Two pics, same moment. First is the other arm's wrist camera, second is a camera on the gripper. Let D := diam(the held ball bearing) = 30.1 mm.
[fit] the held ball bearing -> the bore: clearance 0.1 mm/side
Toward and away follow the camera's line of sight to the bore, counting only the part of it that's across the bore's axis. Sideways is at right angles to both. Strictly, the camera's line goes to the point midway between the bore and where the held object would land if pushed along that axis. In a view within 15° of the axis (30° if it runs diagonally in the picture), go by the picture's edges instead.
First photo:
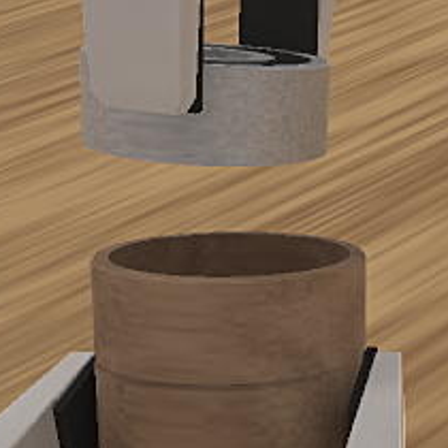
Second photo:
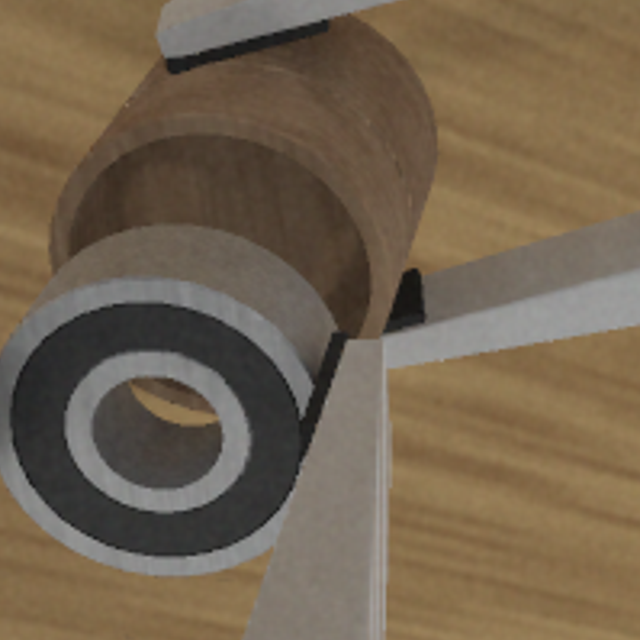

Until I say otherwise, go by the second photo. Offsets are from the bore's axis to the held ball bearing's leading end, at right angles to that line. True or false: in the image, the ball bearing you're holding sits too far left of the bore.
False
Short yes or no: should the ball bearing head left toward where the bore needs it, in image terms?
Yes
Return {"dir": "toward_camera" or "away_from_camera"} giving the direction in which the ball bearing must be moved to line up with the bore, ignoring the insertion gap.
{"dir": "toward_camera"}
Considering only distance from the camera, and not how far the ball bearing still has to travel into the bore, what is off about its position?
It is too far from the camera
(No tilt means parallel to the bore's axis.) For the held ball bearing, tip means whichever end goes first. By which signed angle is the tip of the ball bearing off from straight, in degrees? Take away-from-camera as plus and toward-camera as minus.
+4.6°
